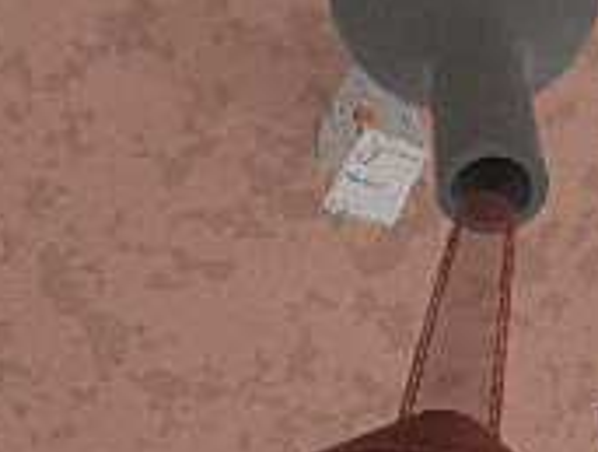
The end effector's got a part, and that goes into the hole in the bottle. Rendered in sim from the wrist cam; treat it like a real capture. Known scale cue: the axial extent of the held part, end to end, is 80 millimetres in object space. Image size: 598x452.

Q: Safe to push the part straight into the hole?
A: No. Tilt the part's tail end 8 degrees to the right and 9 degrees away from the viewer, pivoting on its tip. Move the part 1.4 mm to the right and 2.6 mm away from the viewer. Then slide it straight in.

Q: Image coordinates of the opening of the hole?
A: (492,190)

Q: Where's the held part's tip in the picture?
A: (485,218)

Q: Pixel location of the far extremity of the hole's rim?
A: (496,223)

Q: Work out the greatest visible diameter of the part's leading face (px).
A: 64

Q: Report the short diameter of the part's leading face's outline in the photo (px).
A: 56

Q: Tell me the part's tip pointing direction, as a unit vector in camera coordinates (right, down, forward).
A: [0.09, -0.45, 0.89]

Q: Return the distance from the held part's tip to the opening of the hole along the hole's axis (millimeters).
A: 9.8

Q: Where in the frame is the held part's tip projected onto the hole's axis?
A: (498,233)

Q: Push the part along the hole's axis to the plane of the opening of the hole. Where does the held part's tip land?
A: (480,176)
